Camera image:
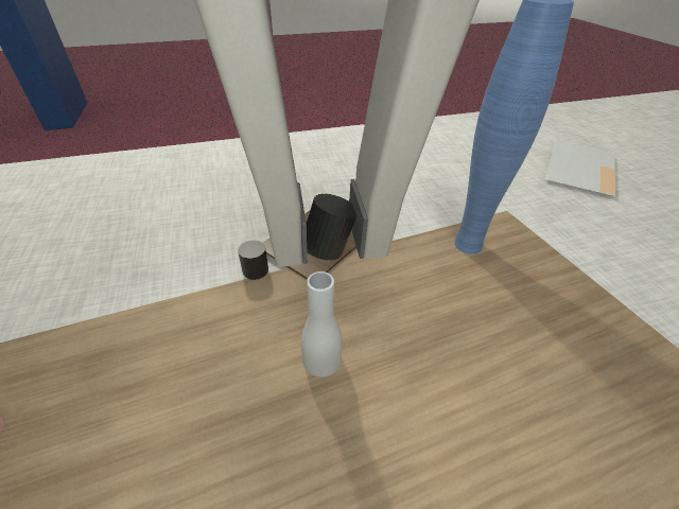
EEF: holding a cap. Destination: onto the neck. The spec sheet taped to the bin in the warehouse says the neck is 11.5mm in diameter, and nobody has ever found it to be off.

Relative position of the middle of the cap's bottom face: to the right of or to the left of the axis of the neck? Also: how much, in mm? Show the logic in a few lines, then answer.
Leading end at (321, 247), neck at (320, 280)
Gap along the axis ≈ 18.6 mm
Pushed straight on, it lands at (322, 280)
Its miss has a component of 1.6 px to the right
Scale that way ≈ 2.38 px/mm
Offset = 1.6 / 2.38 = 0.7 mm
So: Right, 0.7 mm
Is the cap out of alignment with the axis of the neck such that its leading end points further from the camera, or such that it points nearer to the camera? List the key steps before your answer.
Leading end at (321, 247)
10 mm back along its center line: (329, 225)
If it were straight, that would be at (321, 226)
The difference has a component of 2.4 px further from the camera
At about 1.67 px/mm, that's 2.4 / 1.67 = 1.4 mm
Its top leans asin(1.4 / 10) = 8° that way, so its leading end points nearer to the camera
So: Nearer
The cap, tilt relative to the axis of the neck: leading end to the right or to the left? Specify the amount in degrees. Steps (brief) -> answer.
Leading end at (321, 247)
10 mm back along its center line: (329, 225)
If it were straight, that would be at (321, 226)
The difference has a component of 7.8 px to the right
At about 2.68 px/mm, that's 7.8 / 2.68 = 2.9 mm
Its top leans asin(2.9 / 10) = 17° that way, so its leading end points to the left
So: Left, 17 deg
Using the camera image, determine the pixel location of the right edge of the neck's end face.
(334, 280)
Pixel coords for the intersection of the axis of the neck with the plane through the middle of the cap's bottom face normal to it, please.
(319, 247)
